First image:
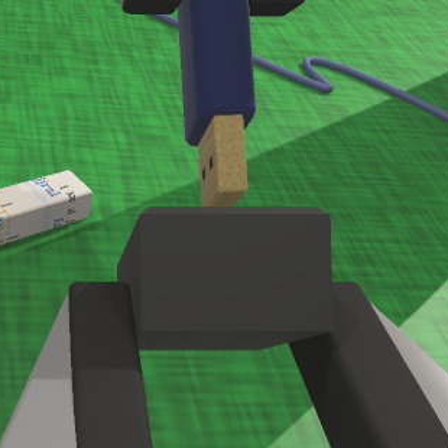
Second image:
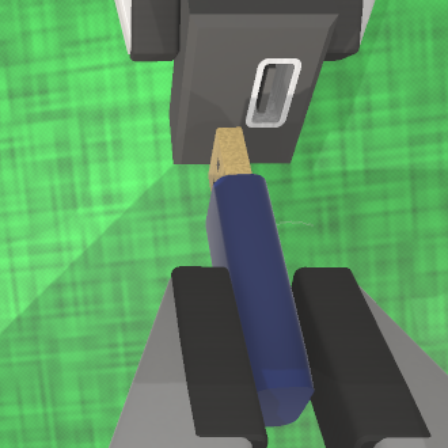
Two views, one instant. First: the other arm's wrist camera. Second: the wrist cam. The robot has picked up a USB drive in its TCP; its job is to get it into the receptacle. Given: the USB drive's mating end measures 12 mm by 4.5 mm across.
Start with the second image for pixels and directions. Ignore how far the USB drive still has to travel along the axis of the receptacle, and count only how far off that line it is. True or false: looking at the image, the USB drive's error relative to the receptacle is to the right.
False
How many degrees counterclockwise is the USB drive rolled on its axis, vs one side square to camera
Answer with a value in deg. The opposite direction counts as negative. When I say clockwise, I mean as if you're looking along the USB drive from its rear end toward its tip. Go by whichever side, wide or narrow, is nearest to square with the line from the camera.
-17
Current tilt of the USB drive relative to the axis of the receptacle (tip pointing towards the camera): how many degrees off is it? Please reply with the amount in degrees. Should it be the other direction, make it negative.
1
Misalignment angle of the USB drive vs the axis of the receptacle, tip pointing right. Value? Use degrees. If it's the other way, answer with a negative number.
-2
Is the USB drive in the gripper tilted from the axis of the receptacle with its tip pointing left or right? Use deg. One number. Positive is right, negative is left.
-2
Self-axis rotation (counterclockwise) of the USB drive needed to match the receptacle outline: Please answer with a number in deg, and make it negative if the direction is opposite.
0
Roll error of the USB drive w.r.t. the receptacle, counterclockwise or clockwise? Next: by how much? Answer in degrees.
0°
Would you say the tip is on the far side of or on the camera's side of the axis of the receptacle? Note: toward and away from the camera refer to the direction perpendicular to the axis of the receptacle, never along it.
far side
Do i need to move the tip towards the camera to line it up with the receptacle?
yes
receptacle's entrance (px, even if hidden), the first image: (181, 231)
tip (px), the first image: (223, 203)
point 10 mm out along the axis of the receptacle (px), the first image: (180, 165)
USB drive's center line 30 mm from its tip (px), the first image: (212, 22)
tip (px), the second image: (224, 151)
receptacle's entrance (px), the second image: (272, 94)
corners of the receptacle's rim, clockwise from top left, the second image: (264, 63), (295, 63), (279, 122), (250, 123)
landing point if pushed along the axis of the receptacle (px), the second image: (220, 127)
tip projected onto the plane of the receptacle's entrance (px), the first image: (224, 243)
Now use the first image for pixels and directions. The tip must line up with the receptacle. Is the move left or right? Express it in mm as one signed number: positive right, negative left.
-6.4
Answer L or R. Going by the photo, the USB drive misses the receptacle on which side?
R
